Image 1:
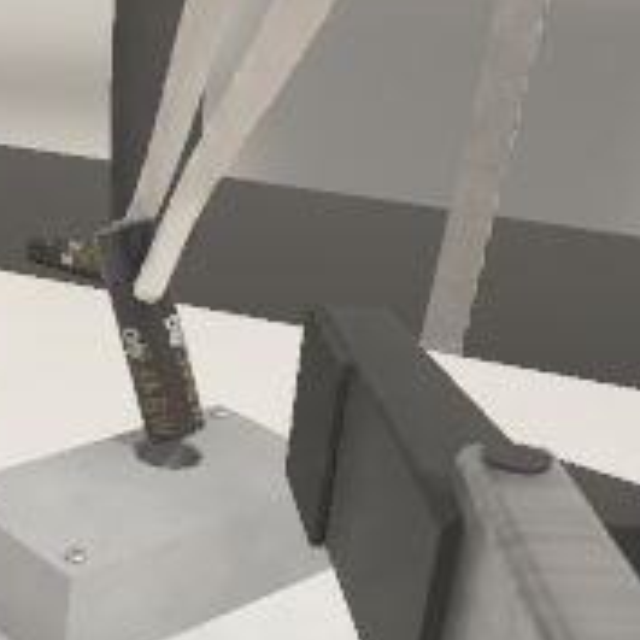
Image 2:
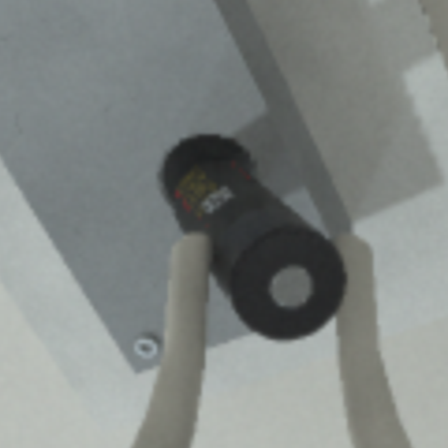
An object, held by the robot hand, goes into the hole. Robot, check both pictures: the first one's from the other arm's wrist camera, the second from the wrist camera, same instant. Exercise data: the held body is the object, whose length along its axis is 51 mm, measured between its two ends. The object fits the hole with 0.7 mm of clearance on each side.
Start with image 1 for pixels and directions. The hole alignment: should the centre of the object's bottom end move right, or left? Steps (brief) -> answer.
Leading end at (176, 432), hole at (168, 452)
Gap along the axis ≈ 4.5 mm
Pushed straight in, it lands at (174, 449)
Its miss has a component of 5.9 px right
Scale that way ≈ 4.2 px/mm
Offset = 5.9 / 4.2 = 1.4 mm
=> Left
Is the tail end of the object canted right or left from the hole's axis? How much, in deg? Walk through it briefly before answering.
Leading end at (176, 432)
50 mm back along its center line: (123, 225)
If it were straight, that would be at (201, 224)
The difference has a component of 78.6 px left
At about 4.53 px/mm, that's 78.6 / 4.53 = 17.4 mm
Its tail end leans asin(17.4 / 50) = 20° that way, so its leading end points right
=> Left, 20°
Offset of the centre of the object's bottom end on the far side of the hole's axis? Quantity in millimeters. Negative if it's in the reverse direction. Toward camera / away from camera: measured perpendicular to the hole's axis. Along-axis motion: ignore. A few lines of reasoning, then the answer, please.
Image 1: leading end at (176, 432), hole at (168, 452)
Image 2: leading end at (215, 202), hole at (208, 178)
Let g be the gap along the axis, d the offset away from image 1's camera, and s the offset to the right in image 1
s ≈ 1.4 mm
In image 1 it looks 5.0 mm out along the axis: 0.9 g + 0.44 d = 5.0
In image 2 it looks 1.9 mm across the axis (right is positive): 0.98 d - 0.18 s = 1.9
Solving: g = 4.5 mm, d = 2.2 mm
=> 2.2
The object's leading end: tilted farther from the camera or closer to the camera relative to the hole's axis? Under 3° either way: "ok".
Closer
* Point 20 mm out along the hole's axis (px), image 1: (177, 375)
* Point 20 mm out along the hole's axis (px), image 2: (197, 238)
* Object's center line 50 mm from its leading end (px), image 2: (289, 285)
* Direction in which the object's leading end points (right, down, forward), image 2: [-0.23, -0.29, 0.93]
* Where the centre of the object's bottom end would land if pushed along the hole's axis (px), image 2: (217, 190)
